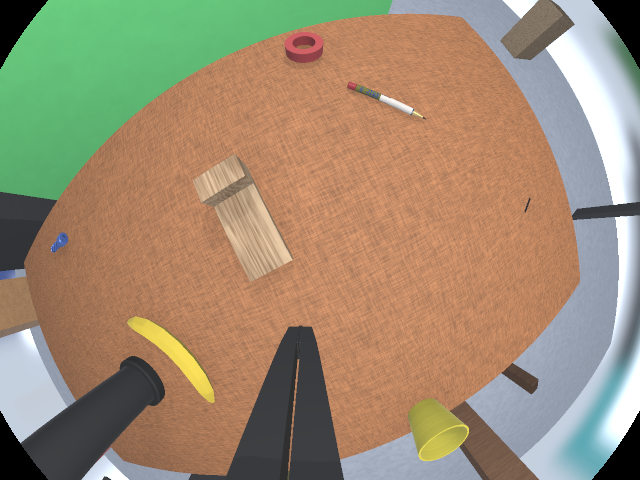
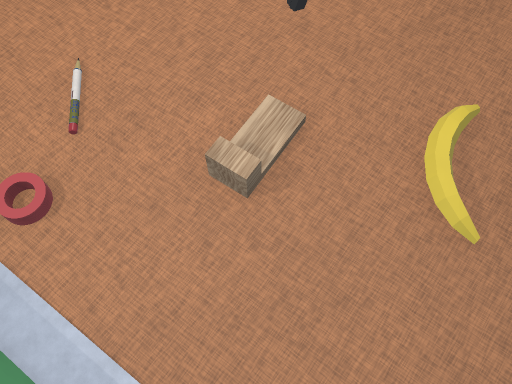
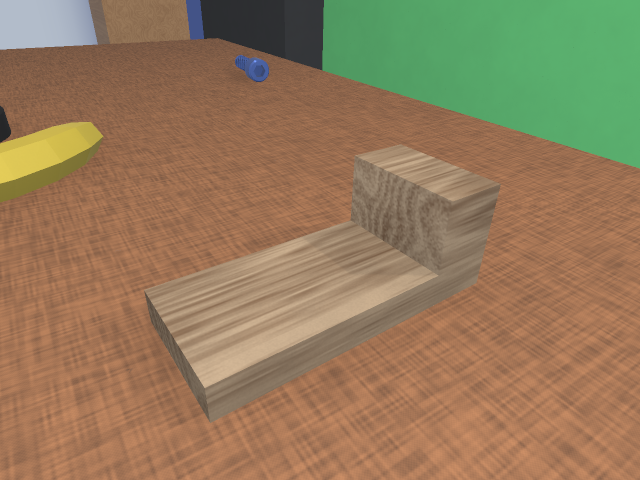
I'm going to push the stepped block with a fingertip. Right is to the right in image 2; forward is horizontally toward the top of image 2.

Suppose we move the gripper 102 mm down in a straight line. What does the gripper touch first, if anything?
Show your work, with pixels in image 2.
Path of the gripper's tip: (295, 7) to (289, 73)
Height above the table: 117 mm to 15 mm
Nothing is in the way.
Answer: Nothing
